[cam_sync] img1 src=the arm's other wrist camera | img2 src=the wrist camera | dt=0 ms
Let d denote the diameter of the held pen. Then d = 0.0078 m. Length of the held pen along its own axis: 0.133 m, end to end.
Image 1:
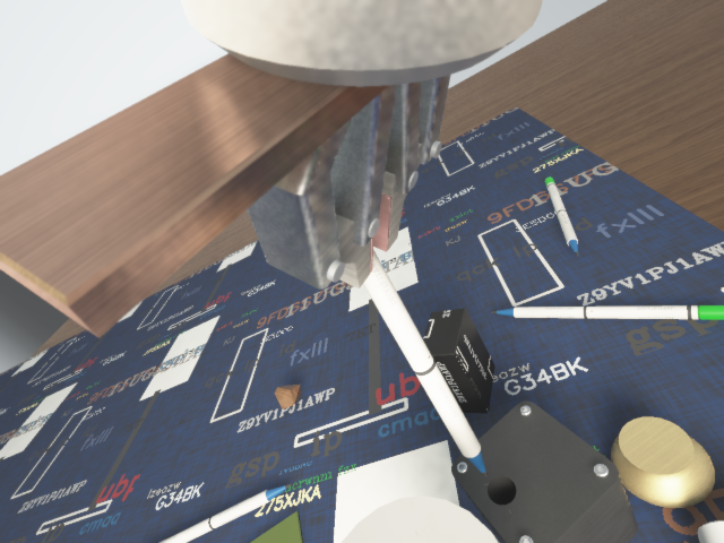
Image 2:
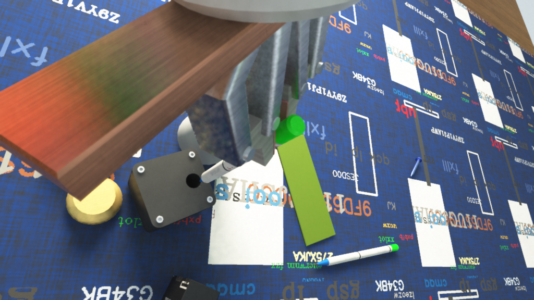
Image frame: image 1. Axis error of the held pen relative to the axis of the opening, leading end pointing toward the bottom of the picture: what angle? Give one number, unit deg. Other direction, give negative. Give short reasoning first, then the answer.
Leading end at [486, 476]
50 mm back along its center line: [439, 393]
If it were straight, that would be at [438, 403]
The difference has a component of 9.2 px toward the top of the picture
At about 2.31 px/mm, that's 9.2 / 2.31 = 4.0 mm
Its tail end leans asin(4.0 / 50) = 5° that way, so its leading end points toward the bottom of the picture
Answer: +5

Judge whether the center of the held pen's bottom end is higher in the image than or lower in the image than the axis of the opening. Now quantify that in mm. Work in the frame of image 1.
Higher, 2.1 mm
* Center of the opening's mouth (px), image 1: [501, 490]
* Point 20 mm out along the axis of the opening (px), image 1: [485, 464]
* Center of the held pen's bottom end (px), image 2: [199, 181]
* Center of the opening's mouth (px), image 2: [193, 180]
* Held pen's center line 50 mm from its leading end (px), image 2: [221, 168]
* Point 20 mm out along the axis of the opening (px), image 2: [200, 174]
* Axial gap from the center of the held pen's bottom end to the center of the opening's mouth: 8.4 mm
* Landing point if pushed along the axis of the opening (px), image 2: [196, 183]
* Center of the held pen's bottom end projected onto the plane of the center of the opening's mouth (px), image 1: [493, 487]
